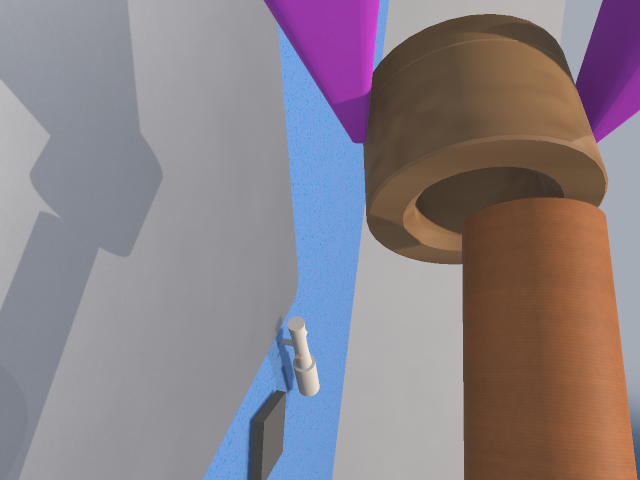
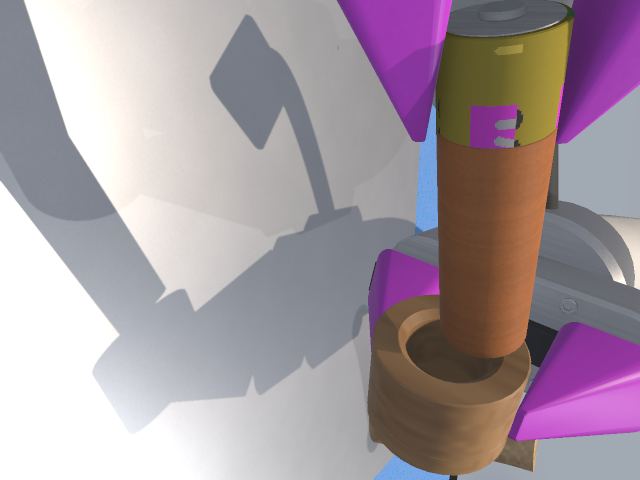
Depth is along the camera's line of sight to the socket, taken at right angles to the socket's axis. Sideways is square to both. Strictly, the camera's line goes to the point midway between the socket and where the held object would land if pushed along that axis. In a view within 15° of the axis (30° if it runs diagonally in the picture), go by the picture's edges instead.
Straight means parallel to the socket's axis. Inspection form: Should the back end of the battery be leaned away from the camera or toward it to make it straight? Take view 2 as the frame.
The back end should be leaned 9° away from the camera.

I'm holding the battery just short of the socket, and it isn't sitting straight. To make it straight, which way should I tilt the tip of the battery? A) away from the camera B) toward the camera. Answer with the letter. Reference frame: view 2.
B

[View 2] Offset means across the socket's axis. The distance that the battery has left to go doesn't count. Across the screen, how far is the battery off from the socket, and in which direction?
5.9 mm to the right

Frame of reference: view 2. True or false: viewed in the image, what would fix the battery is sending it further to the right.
False

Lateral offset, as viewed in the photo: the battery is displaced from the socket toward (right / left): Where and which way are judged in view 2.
Right

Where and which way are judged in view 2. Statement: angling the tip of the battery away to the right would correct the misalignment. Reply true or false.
false

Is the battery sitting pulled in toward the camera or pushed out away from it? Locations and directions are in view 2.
Pushed out away from the camera, 3.3 mm.

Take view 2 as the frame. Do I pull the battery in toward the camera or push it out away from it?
Pull it in toward the camera, 3.3 mm.
